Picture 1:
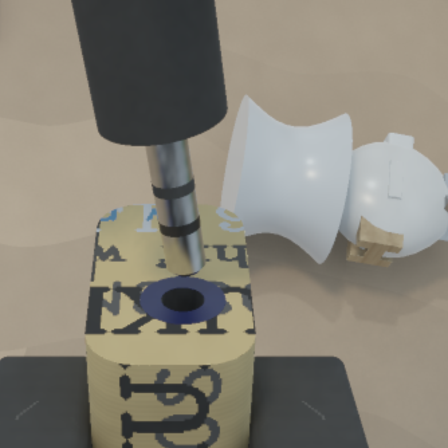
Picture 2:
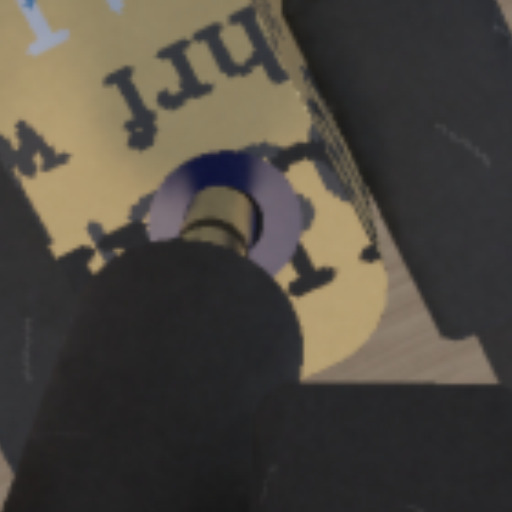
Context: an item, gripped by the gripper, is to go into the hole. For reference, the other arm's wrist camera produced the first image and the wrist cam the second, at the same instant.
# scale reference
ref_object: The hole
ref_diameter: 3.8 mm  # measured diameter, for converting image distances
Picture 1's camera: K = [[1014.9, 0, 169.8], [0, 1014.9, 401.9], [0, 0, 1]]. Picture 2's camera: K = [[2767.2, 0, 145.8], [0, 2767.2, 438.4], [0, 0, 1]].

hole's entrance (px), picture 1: (182, 299)
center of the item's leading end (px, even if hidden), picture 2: (221, 215)
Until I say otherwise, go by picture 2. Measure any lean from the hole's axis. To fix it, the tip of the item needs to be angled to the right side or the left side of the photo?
It needs to be angled to the left side.
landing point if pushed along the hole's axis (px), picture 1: (186, 291)
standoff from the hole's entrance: 2.3 mm
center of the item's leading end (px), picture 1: (187, 269)
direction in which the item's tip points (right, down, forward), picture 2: [0.14, -0.48, 0.87]
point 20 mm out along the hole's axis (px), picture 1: (184, 77)
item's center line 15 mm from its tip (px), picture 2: (183, 356)
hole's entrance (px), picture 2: (225, 222)
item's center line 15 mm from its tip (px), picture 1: (160, 105)
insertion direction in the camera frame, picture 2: [-0.01, -0.44, 0.90]
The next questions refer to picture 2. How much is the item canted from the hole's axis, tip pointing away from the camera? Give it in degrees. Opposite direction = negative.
-2
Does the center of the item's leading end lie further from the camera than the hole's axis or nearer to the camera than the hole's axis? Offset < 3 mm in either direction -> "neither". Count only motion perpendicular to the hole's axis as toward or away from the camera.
neither
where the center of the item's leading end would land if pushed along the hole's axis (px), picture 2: (220, 197)
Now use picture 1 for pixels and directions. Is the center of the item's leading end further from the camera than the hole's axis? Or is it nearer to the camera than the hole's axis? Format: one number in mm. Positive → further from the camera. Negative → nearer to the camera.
+1.3
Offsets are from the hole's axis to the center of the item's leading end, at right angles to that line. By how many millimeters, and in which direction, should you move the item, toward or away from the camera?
1.3 mm toward the camera
